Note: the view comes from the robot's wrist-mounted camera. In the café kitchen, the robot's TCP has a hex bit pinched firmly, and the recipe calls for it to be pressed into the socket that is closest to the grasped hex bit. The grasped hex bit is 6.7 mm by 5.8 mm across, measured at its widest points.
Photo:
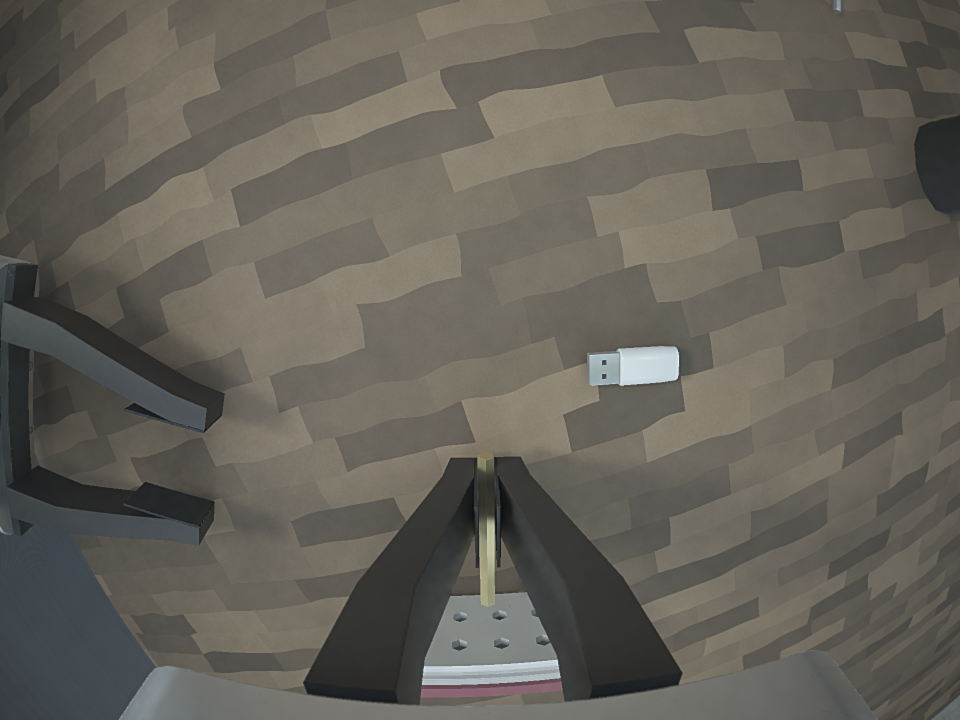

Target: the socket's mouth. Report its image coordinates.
(499, 615)
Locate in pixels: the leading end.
(487, 602)
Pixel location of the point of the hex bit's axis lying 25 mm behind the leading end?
(487, 556)
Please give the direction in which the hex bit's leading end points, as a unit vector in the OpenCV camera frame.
[0.02, 0.97, 0.22]
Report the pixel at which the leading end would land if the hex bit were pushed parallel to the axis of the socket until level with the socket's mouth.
(488, 616)
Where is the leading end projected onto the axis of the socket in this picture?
(498, 600)
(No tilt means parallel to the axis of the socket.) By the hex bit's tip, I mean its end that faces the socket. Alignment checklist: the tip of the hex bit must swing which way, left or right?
right
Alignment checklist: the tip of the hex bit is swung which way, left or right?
left
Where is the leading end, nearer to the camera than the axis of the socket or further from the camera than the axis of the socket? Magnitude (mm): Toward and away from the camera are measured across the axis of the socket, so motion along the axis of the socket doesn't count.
0.8 mm nearer
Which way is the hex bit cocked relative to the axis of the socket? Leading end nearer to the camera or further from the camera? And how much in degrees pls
1° further
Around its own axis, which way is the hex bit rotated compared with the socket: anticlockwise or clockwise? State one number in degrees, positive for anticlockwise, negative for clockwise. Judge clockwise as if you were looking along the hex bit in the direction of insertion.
-1
